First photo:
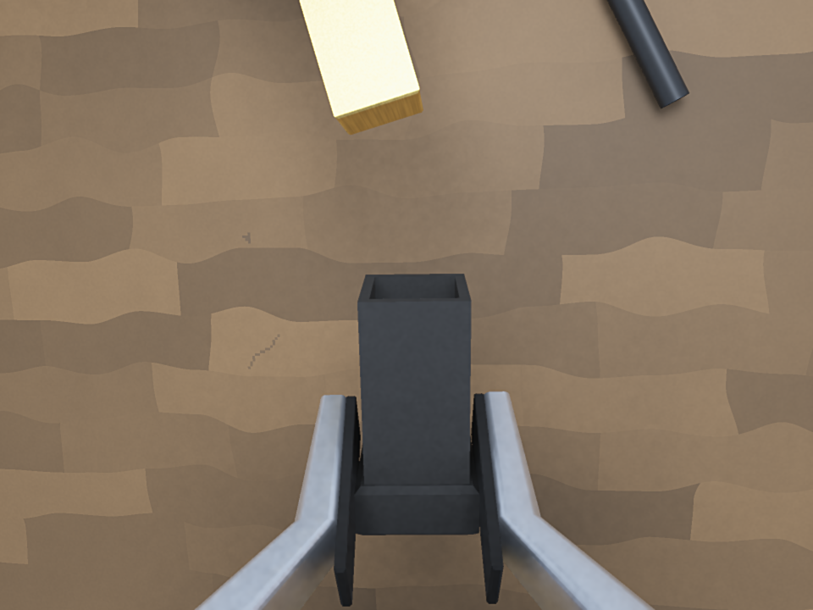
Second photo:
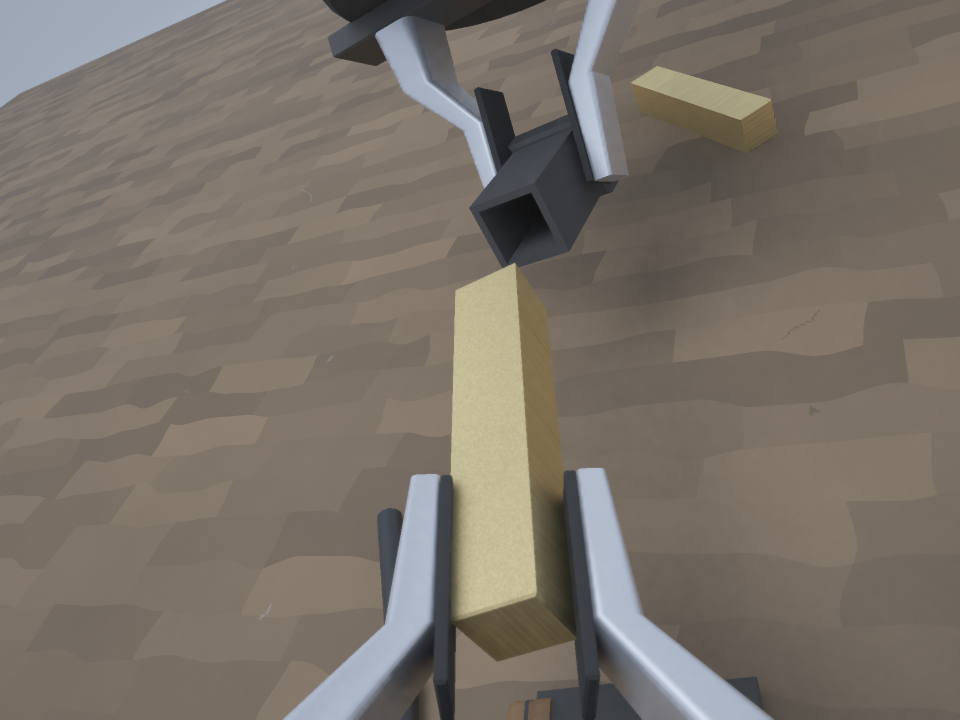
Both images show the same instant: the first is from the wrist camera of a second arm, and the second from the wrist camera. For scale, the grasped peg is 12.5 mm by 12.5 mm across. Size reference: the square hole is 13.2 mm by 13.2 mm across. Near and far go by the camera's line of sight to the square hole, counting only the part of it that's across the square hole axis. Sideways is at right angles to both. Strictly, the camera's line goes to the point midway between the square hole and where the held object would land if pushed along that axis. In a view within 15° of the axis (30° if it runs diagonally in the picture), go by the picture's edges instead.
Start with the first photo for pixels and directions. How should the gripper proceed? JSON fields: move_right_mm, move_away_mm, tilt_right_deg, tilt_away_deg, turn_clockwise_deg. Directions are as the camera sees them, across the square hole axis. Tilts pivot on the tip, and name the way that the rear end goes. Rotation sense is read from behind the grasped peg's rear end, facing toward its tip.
{"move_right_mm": 4.4, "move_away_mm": -2.7, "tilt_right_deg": 16, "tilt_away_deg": -15, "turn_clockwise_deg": -1}
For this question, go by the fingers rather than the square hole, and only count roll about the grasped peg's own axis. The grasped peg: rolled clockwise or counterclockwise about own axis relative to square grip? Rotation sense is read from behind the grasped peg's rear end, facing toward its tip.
Counterclockwise
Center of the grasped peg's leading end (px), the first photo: x=382, y=115
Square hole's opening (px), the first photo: x=414, y=286
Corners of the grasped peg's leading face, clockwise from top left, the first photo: x=335, y=119, x=420, y=91, x=424, y=112, x=348, y=136
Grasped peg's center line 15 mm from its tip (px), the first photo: x=353, y=17
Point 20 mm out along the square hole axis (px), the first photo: x=412, y=155
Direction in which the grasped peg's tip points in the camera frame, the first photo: [0.29, 0.96, 0.03]
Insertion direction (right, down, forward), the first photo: [0.02, 0.96, 0.29]
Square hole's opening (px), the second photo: x=518, y=229
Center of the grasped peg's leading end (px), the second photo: x=501, y=298
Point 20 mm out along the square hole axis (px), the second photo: x=486, y=277
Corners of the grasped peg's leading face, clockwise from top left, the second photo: x=455, y=289, x=515, y=261, x=546, y=308, x=488, y=333
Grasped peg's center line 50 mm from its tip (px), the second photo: x=510, y=519
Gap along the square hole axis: 25.8 mm
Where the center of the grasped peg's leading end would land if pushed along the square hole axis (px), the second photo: x=542, y=233
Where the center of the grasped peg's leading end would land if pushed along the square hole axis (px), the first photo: x=386, y=282
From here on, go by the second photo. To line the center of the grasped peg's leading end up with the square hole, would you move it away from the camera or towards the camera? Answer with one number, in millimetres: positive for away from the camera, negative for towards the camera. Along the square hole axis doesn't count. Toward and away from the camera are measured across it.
2.4
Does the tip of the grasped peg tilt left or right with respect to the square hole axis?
Left
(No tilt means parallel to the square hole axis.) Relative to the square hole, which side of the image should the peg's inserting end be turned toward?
Right
